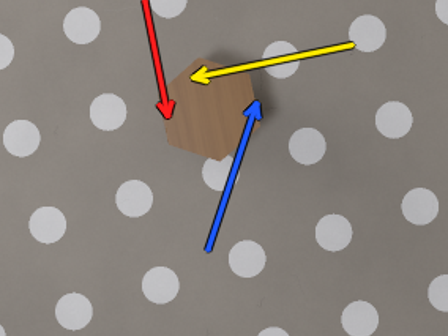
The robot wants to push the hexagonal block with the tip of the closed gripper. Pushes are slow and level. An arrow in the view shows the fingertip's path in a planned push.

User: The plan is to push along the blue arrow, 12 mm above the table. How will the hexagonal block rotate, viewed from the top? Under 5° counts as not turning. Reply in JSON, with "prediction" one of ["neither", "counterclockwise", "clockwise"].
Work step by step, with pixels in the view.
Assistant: The push goes from [208, 249] to [256, 103].
In the view, it goes mostly up.
The center of mass is at [205, 109].
The push's line passes right of the center of mass.
Pushing up, right of the center of mass, turns it counterclockwise.
Answer: {"prediction": "counterclockwise"}
